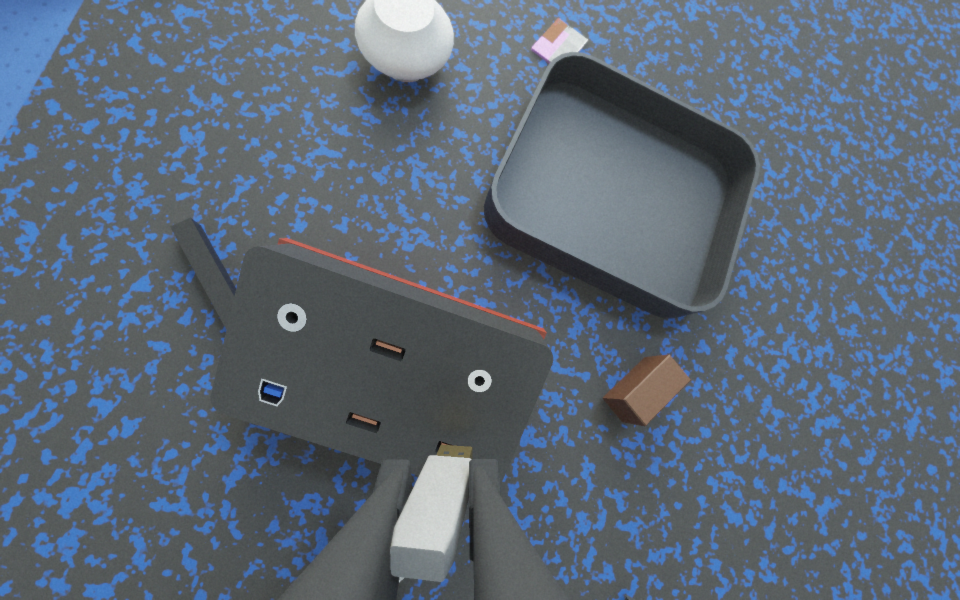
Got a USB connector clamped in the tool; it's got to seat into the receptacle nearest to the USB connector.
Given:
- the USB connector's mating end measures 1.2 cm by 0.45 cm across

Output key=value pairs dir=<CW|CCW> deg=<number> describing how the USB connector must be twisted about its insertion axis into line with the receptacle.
dir=CW deg=20

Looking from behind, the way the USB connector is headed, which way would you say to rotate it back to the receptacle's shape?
Clockwise.

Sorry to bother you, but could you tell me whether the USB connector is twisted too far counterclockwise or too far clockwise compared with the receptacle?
Counterclockwise

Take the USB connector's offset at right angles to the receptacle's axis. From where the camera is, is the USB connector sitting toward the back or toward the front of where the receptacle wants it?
front

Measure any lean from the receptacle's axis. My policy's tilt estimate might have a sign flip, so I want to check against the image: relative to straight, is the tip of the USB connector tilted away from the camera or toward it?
The tip is tilted away from the camera.

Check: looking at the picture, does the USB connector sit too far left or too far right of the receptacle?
Too far right

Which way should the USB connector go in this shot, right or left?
It should go left.

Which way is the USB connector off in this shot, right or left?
It's off to the right.

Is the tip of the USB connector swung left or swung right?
It's swung right.

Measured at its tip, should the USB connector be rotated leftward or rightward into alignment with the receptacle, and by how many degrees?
Leftward, 9°
